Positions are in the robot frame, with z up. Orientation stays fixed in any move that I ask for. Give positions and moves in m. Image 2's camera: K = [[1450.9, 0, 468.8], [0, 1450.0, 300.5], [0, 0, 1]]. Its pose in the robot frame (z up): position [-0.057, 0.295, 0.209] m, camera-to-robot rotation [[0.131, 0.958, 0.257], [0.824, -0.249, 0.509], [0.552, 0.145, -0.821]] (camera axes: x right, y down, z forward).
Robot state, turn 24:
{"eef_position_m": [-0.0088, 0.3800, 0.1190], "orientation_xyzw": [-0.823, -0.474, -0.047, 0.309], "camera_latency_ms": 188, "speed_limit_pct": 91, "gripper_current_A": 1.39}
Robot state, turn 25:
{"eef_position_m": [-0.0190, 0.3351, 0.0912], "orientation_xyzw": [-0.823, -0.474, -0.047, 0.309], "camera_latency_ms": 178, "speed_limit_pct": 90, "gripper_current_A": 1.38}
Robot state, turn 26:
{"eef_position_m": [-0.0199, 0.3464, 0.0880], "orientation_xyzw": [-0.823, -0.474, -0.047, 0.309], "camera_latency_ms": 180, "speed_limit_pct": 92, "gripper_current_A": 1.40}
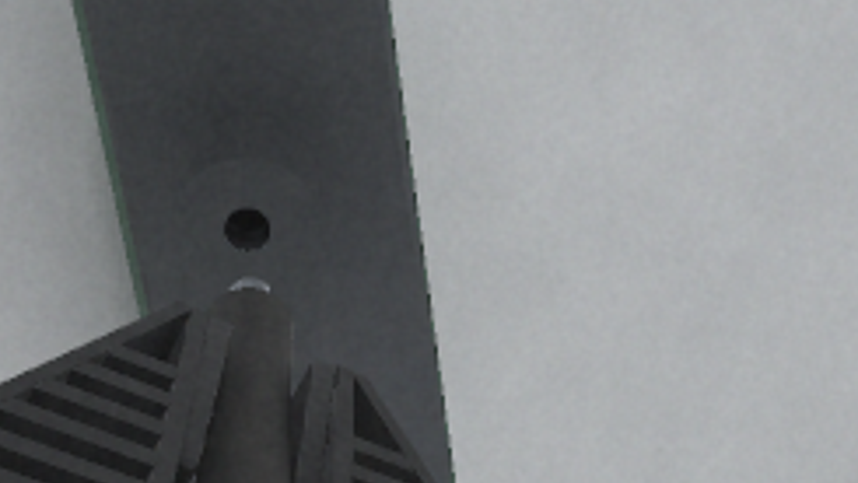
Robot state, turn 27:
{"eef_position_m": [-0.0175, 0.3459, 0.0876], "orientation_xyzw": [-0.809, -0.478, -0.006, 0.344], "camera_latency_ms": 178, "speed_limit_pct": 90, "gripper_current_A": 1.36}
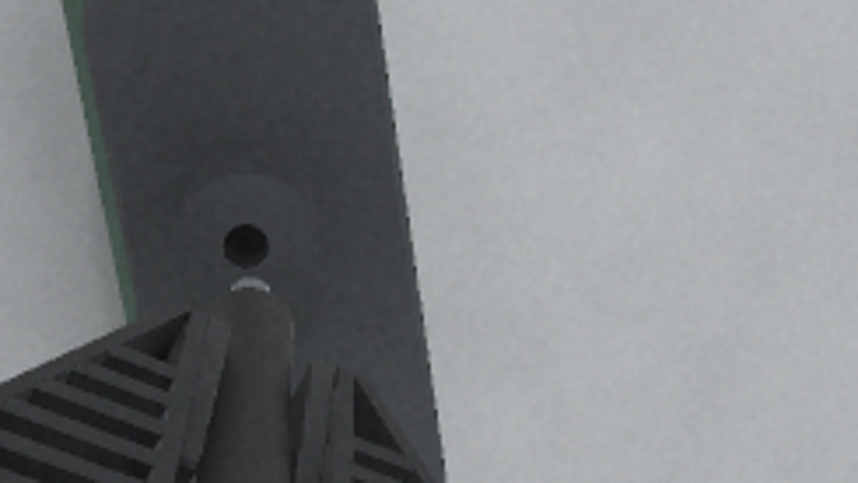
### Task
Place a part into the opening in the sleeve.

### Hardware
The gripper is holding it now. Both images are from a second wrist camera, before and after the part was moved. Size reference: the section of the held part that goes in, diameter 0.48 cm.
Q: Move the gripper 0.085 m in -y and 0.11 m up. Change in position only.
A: [0.0000, -0.0850, 0.1100]
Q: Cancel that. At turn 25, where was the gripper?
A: [-0.0190, 0.3351, 0.0912]
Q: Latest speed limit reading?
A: 90%
